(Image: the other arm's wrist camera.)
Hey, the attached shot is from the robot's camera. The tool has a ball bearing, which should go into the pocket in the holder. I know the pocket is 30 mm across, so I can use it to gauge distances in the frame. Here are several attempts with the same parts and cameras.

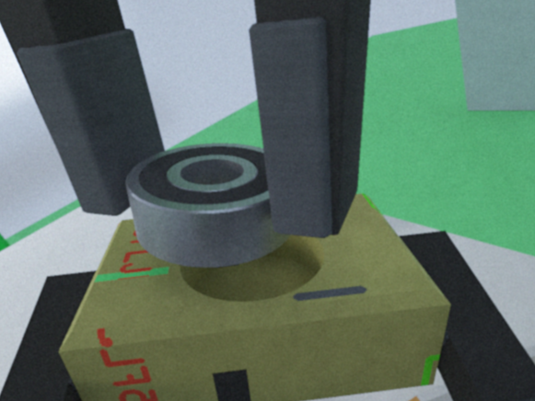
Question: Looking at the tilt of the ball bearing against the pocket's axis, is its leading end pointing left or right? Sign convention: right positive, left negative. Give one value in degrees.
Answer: -4

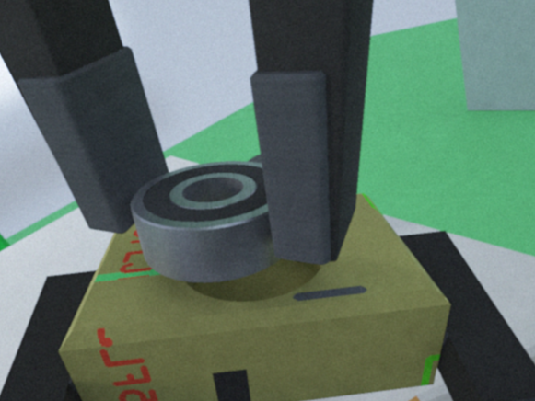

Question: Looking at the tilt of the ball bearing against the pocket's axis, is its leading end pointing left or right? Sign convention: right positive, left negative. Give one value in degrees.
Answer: 0

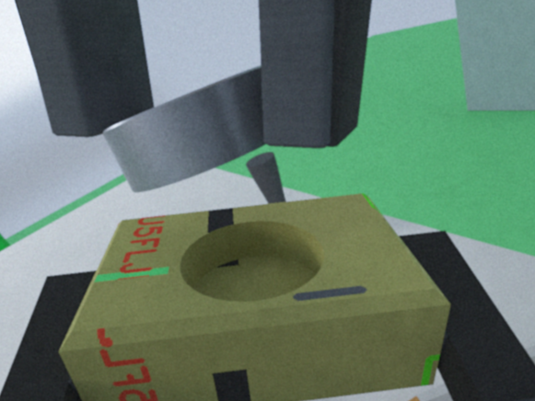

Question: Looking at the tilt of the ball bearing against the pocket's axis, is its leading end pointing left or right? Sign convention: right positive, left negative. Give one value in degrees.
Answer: +15

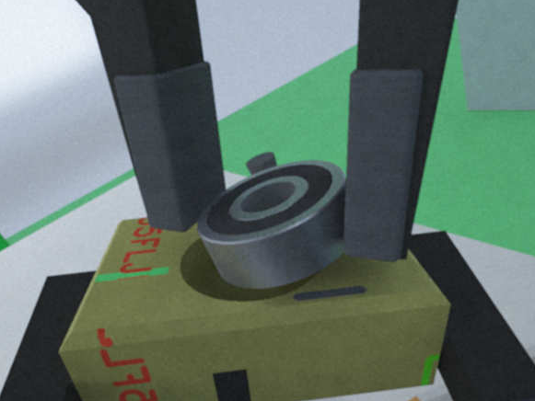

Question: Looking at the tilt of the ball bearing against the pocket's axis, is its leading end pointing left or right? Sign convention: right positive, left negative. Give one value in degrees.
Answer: +16

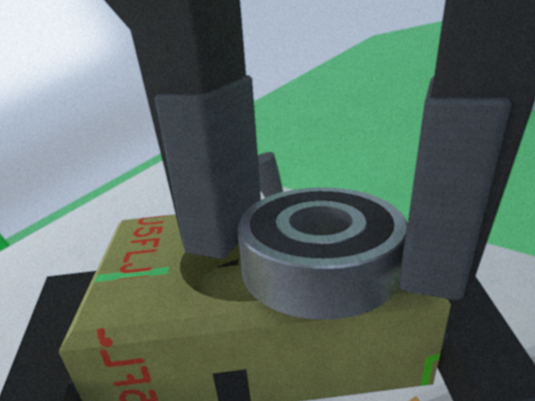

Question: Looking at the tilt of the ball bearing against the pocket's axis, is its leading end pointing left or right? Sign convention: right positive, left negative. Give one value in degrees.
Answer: -1

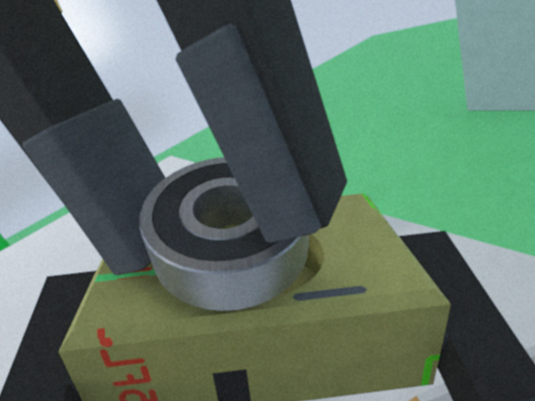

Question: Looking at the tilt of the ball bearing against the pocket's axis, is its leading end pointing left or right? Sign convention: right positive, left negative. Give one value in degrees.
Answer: 0
